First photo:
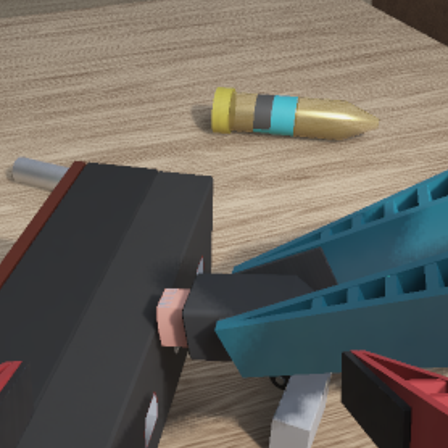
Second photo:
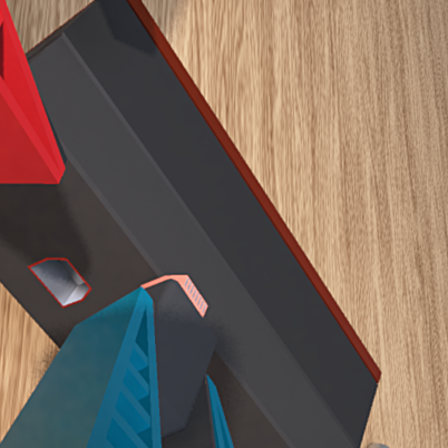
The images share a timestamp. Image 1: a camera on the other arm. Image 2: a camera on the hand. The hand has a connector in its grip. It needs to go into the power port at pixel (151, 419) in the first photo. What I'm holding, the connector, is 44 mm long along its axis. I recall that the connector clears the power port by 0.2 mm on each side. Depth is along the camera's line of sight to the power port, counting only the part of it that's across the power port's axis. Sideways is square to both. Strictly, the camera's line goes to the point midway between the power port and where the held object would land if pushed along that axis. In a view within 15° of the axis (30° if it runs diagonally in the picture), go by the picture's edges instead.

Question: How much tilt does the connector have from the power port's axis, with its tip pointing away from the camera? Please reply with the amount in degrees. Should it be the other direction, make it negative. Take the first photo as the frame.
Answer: 7

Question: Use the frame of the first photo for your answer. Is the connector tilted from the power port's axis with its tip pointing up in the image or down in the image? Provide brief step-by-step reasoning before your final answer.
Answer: Tip at [163, 315]
10 mm back along its center line: [196, 316]
If it were straight, that would be at [197, 319]
The difference has a component of 3.2 px up in the image
At about 3.43 px/mm, that's 3.2 / 3.43 = 0.9 mm
Its rear end leans asin(0.9 / 10) = 5° that way, so its tip points down in the image
Answer: down

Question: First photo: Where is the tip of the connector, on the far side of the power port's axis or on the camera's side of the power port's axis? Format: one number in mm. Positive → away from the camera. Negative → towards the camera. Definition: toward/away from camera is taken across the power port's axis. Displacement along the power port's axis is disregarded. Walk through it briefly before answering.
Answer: The first photo: tip at [163, 315], power port at [151, 419]
The second photo: tip at [176, 298], power port at [62, 280]
Let g be the gap along the axis, d the offset away from the first photo's camera, and s the offset downward in the first photo
s ≈ -31.4 mm
In the first photo it looks -1.5 mm out along the axis: 0.98 g + 0.2 d + 0.01 s = -1.5
In the second photo it looks -13.3 mm out along the axis: 0.78 g + 0.58 d + 0.25 s = -13.3
Solving: g = 1.0 mm, d = -10.7 mm
Answer: -10.7
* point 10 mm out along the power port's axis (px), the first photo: [182, 424]
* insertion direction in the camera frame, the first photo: [-0.97, -0.14, 0.20]
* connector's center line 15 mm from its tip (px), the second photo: [159, 336]
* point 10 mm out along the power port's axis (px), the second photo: [43, 305]
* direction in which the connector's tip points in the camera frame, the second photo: [0.29, -0.64, 0.71]
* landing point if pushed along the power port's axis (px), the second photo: [178, 295]
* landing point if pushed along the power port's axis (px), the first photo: [160, 314]

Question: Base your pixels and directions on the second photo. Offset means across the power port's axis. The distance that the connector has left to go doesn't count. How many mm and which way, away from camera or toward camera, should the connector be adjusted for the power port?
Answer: 20.4 mm away from the camera.

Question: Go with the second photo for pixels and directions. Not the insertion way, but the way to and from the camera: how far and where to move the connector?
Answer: 20.4 mm farther from the camera
